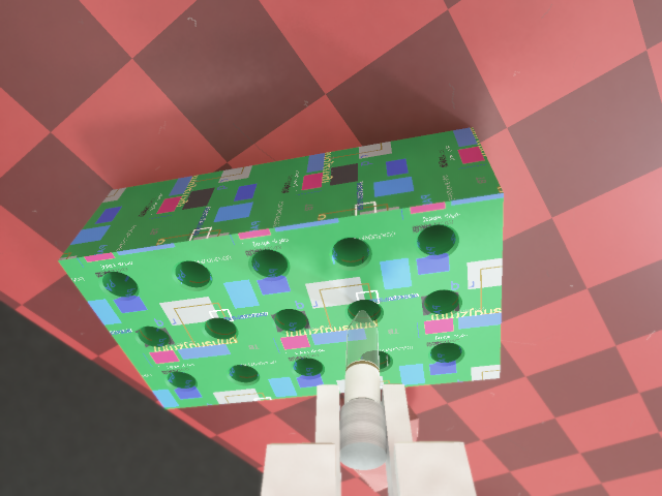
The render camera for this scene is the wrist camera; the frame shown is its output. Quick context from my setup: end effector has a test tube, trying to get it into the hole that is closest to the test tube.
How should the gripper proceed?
Tilt the test tube's tail end 3.6 degrees away from the viewer, pivoting on its tip. Shift the test tube 0.7 mm to the right and 2.2 mm away from the viewer. Then guide it straight in.
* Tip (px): [362, 312]
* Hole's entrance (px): [364, 313]
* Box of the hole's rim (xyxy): [347, 301, 381, 325]
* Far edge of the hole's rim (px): [364, 325]
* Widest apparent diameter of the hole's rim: 34 px
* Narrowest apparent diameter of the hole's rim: 24 px
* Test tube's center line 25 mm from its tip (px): [362, 369]
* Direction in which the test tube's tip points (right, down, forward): [0.05, -0.58, 0.81]
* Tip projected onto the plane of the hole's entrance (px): [362, 309]
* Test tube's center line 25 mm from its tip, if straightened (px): [363, 373]
